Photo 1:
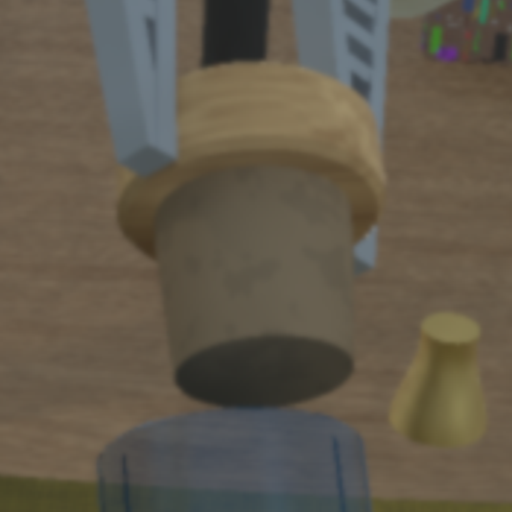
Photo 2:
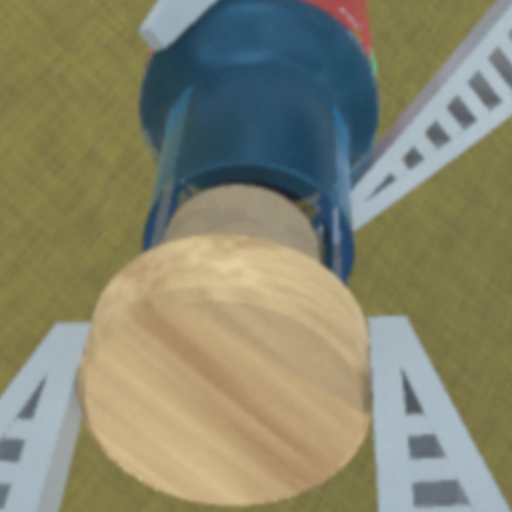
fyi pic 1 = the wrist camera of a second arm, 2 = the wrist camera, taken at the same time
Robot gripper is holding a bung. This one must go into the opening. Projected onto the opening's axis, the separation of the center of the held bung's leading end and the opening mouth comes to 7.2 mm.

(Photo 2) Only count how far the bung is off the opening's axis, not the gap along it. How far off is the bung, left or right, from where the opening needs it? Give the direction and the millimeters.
1 mm left
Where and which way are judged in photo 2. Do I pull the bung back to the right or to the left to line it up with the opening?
right
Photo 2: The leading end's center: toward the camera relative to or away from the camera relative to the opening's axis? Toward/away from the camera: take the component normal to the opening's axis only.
toward
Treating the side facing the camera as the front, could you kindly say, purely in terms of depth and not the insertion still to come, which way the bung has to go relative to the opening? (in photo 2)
Toward the back
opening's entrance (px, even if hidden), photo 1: (230, 456)
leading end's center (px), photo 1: (264, 374)
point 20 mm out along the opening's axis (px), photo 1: (216, 280)
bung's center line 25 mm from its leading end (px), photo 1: (248, 165)
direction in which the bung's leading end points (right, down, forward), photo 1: [0.11, 0.88, -0.47]
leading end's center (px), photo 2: (240, 251)
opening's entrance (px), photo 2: (247, 254)
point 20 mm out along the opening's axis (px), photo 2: (240, 352)
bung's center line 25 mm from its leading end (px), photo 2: (225, 385)
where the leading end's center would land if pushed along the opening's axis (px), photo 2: (243, 219)
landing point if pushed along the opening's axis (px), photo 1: (270, 441)
